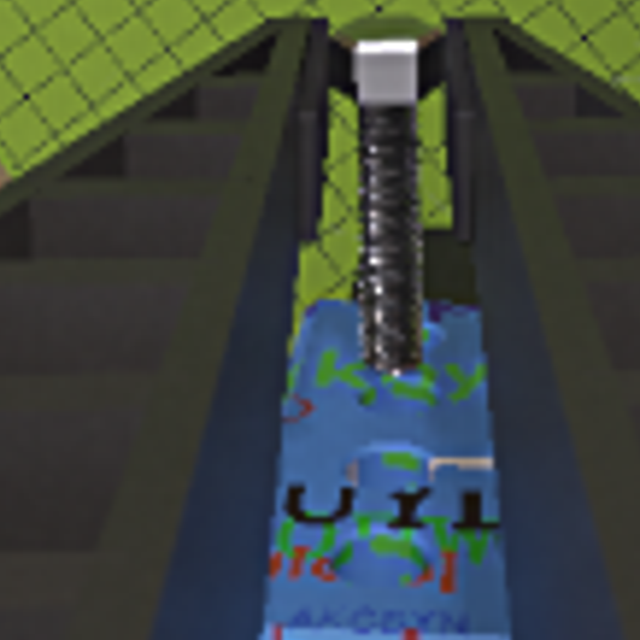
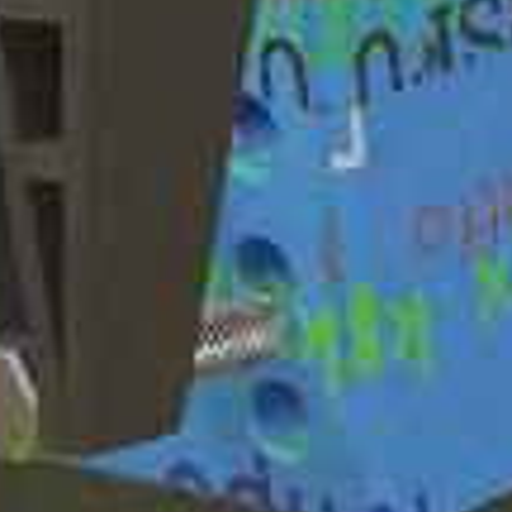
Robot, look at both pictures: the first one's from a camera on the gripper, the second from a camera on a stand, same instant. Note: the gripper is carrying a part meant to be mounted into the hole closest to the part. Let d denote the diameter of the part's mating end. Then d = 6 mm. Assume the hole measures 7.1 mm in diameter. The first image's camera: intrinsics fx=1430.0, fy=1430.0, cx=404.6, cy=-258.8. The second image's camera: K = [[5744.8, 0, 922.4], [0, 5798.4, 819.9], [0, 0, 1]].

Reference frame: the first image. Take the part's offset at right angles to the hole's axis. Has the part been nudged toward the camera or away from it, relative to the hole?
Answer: Away from it

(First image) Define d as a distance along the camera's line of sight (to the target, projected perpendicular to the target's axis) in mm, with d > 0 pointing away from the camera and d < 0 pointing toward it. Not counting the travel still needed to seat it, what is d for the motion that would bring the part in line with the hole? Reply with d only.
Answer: -4

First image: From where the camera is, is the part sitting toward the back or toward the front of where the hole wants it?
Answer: back

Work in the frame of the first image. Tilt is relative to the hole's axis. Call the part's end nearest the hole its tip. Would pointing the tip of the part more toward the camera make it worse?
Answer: No

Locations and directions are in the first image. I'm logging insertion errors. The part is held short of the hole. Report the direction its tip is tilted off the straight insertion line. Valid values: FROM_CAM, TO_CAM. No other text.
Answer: FROM_CAM

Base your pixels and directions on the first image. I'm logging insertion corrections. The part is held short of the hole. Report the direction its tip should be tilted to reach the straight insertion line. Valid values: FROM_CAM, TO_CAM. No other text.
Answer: TO_CAM

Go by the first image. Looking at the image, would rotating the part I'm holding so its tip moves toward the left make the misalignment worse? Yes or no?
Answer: No

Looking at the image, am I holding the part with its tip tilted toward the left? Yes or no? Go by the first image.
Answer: No

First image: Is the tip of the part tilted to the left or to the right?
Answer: The tip is tilted to the right.
